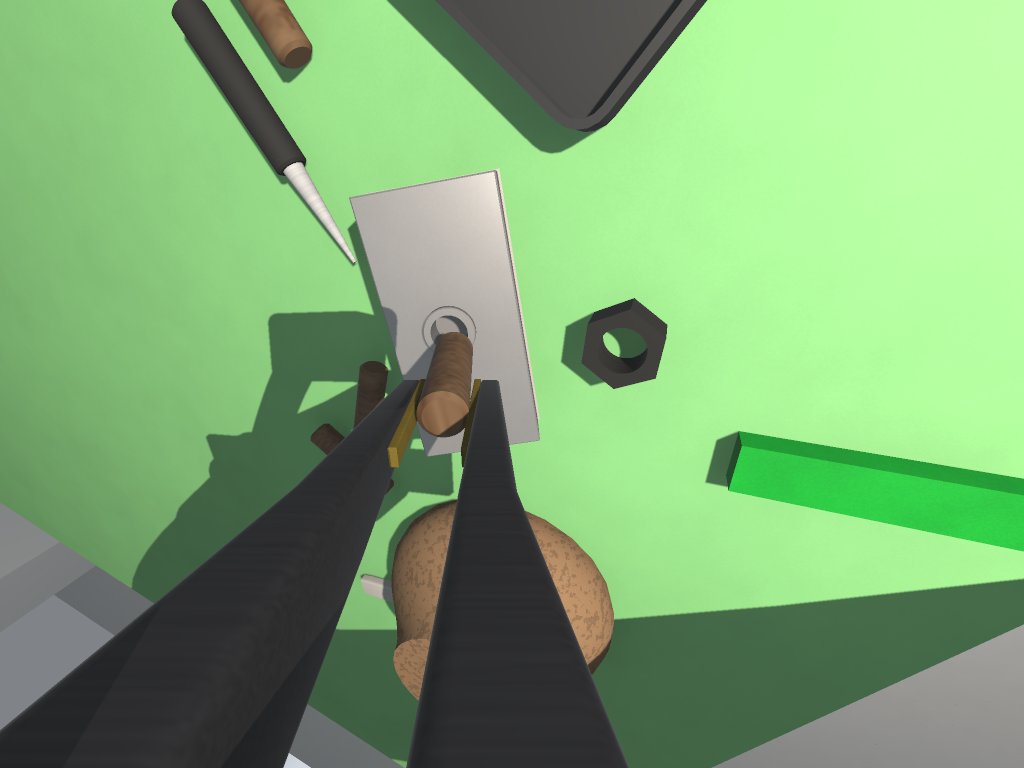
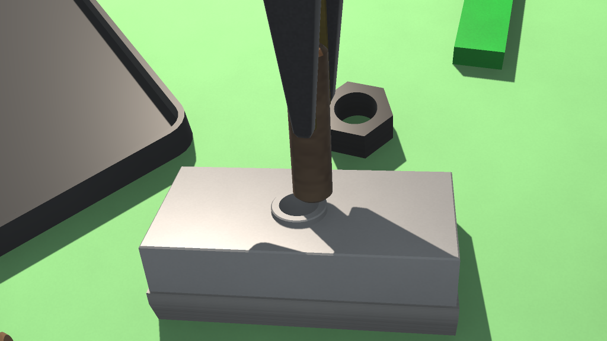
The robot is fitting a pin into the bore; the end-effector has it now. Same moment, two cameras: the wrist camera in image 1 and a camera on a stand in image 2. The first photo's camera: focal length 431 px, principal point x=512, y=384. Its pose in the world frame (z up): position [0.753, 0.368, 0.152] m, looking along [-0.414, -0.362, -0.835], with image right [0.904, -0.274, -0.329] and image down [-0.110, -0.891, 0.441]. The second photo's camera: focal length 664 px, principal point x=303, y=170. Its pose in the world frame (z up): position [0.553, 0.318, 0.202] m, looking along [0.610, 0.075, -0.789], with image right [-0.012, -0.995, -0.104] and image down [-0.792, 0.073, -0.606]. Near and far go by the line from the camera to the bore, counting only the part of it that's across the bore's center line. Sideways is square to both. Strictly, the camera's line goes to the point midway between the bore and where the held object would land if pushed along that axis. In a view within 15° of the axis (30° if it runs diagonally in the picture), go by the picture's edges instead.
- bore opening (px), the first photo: x=449, y=333
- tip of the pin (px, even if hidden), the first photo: x=454, y=348
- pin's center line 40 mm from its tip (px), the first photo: x=445, y=400
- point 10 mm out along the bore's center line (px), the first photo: x=445, y=343
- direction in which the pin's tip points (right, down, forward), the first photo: [-0.06, -0.41, 0.91]
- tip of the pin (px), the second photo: x=313, y=194
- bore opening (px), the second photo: x=298, y=204
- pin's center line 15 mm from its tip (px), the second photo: x=310, y=153
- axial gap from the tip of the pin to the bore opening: 2.9 mm
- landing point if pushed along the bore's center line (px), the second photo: x=313, y=202
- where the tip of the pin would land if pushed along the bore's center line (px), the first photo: x=455, y=345
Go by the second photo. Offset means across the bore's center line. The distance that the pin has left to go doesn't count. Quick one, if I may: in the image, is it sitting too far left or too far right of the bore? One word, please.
right
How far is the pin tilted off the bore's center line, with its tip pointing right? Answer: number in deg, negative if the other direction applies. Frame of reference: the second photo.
-1
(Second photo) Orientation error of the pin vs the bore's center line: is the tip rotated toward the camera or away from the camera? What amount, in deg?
toward, 3°
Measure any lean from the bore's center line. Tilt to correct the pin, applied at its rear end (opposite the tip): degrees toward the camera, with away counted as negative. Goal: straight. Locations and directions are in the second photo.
3°
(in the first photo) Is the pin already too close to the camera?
No
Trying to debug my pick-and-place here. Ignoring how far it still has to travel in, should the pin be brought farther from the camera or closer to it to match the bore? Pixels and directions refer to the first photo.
Closer
